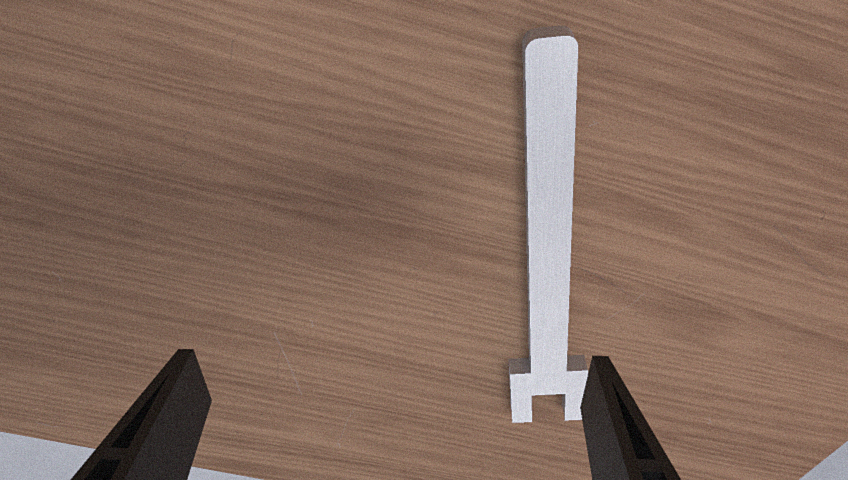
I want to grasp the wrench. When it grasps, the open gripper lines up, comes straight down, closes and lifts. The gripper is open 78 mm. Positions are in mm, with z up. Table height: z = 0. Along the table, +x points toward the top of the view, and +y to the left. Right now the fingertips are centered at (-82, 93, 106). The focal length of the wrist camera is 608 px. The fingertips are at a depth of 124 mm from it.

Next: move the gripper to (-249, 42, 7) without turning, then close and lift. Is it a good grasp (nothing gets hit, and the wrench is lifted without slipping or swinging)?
No.
